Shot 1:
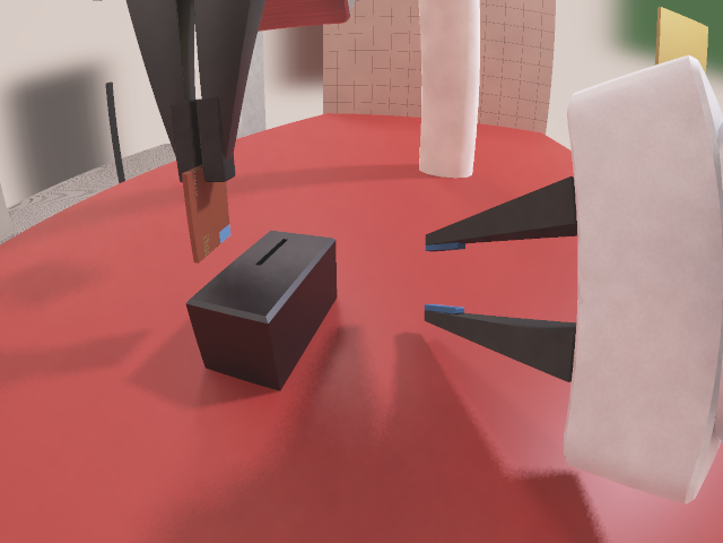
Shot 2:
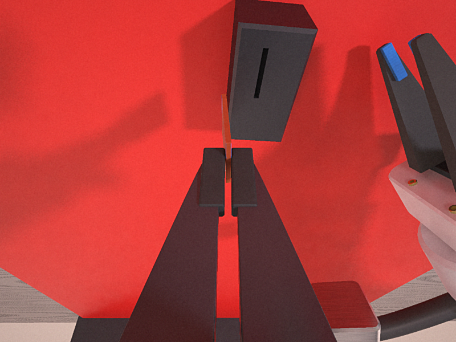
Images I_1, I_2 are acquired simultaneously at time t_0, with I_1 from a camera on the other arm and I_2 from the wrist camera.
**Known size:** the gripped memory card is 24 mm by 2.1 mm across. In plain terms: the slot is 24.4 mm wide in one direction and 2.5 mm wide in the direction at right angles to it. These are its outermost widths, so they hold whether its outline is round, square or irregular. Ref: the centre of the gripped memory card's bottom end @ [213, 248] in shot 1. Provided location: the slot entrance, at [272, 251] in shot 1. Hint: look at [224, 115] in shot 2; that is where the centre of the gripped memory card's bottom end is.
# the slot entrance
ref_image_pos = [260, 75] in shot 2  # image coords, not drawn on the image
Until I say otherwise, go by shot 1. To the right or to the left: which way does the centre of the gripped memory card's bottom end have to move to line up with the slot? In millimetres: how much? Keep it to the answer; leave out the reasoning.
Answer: right, 22.8 mm
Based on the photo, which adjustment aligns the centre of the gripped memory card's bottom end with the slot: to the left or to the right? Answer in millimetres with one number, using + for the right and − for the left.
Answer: 22.8
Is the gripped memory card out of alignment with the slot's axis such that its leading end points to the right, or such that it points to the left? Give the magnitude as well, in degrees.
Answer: left, 2.4°
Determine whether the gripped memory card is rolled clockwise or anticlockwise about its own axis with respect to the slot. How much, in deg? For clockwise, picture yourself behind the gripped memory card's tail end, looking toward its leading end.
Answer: anticlockwise, 5.0°
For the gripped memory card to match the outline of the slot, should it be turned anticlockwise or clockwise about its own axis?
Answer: clockwise
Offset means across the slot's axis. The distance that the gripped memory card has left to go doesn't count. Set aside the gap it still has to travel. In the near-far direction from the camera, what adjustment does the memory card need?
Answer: Move it farther from the camera.
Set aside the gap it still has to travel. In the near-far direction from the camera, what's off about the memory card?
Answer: It's too near the camera.
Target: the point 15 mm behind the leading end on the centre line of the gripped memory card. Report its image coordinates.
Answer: [208, 210]
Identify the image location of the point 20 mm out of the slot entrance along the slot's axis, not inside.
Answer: [268, 203]
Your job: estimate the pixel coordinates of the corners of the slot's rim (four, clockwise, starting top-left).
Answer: [254, 264], [283, 238], [288, 239], [260, 265]
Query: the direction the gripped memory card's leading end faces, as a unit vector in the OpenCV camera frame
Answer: [-0.06, 0.87, 0.49]
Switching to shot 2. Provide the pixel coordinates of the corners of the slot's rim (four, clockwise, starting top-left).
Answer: [263, 47], [268, 48], [258, 98], [253, 98]
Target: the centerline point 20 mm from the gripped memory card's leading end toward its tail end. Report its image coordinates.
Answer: [226, 144]
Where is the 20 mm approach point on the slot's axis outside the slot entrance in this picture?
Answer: [265, 100]
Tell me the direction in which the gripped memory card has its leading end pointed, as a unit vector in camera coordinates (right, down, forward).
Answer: [-0.07, -0.76, 0.65]
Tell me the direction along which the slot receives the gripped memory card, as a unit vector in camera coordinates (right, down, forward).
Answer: [-0.02, -0.76, 0.65]
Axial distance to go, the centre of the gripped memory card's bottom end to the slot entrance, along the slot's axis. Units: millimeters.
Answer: 7.7 mm
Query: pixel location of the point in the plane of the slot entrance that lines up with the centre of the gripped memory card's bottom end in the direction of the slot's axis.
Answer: [224, 105]
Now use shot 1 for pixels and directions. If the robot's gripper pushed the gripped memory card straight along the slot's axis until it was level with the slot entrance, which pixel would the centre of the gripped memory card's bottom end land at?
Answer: [216, 266]
